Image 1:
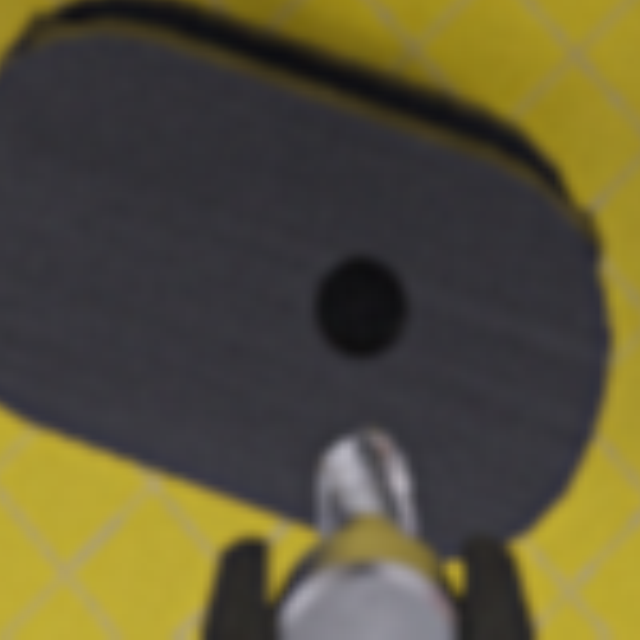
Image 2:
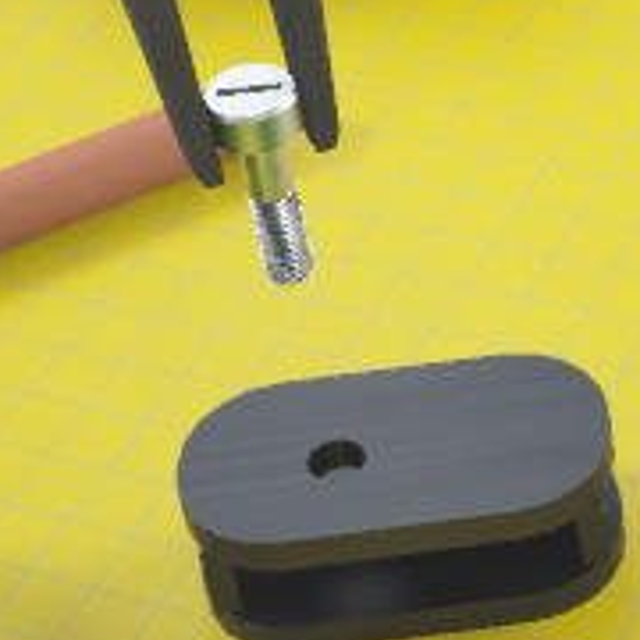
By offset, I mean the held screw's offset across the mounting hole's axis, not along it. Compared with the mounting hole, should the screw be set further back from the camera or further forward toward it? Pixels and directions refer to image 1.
Further forward
